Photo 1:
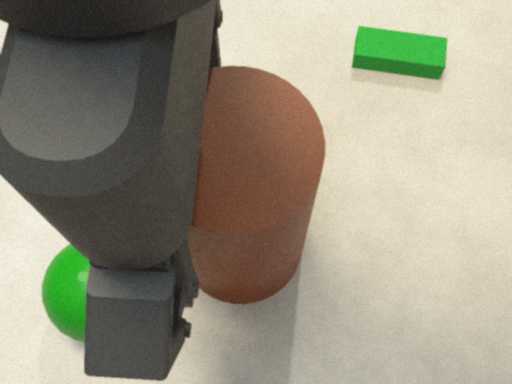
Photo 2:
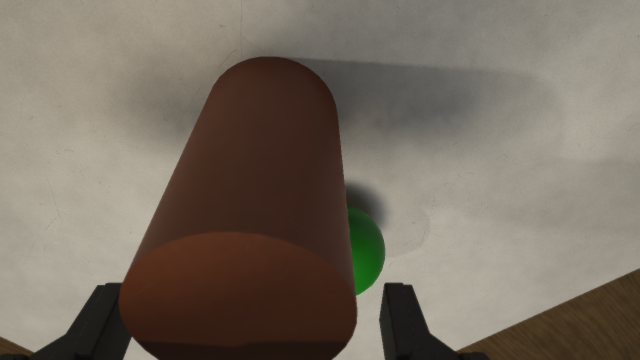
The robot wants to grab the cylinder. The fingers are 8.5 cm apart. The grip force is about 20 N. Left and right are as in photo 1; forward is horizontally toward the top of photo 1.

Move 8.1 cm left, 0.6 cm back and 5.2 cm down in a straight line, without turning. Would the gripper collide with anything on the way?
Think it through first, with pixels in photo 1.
Path of the gripper's tip: [184, 170] to [21, 227]
Height above the table: 9.7 cm to 4.5 cm
Nothing is in the way.
Answer: No
